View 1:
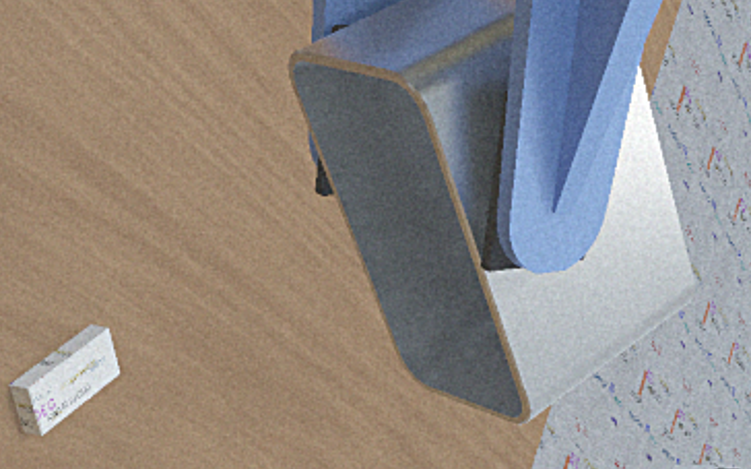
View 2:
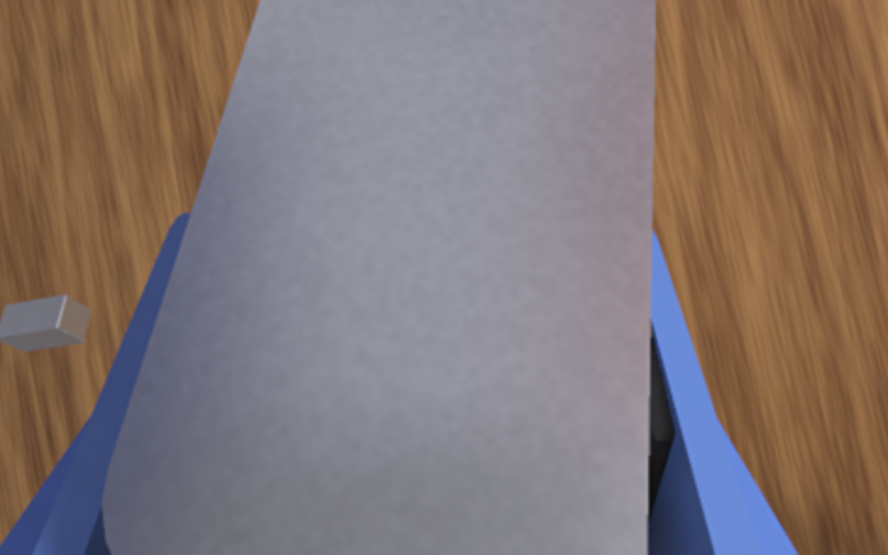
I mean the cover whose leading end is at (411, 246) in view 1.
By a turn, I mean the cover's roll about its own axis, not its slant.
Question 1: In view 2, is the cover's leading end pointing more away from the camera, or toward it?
Away
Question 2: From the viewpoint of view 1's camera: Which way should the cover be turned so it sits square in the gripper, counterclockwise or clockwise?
Clockwise
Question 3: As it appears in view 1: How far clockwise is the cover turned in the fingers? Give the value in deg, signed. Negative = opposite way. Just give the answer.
-8
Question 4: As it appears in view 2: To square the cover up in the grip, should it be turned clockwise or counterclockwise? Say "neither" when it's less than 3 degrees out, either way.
Counterclockwise
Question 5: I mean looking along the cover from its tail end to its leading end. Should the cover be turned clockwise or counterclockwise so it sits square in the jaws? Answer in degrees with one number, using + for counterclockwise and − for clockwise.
8
